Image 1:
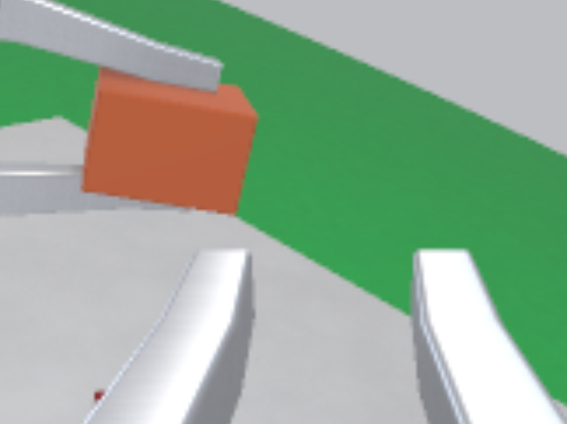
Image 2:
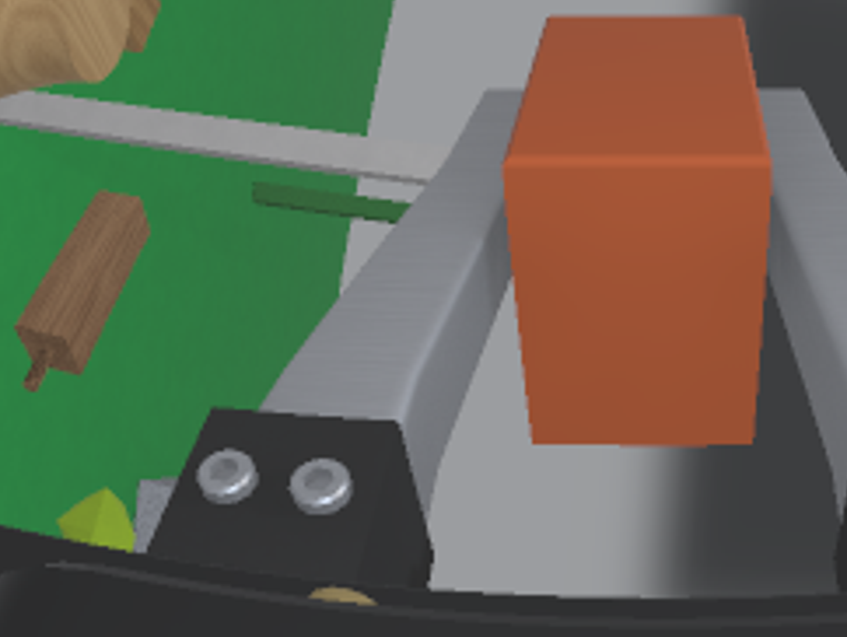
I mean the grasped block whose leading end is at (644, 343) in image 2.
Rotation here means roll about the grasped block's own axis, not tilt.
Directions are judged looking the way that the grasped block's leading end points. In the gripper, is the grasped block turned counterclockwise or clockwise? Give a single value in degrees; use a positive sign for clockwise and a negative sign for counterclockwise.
0
